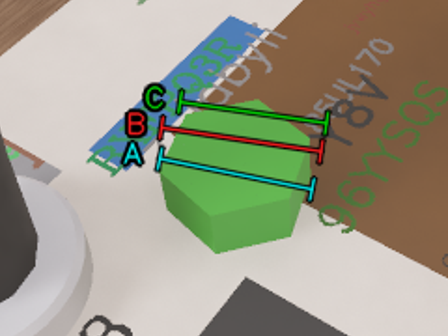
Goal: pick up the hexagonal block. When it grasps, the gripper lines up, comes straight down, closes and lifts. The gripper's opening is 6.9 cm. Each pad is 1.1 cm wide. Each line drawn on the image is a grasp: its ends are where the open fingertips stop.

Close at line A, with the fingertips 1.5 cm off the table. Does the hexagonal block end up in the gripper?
Yes.
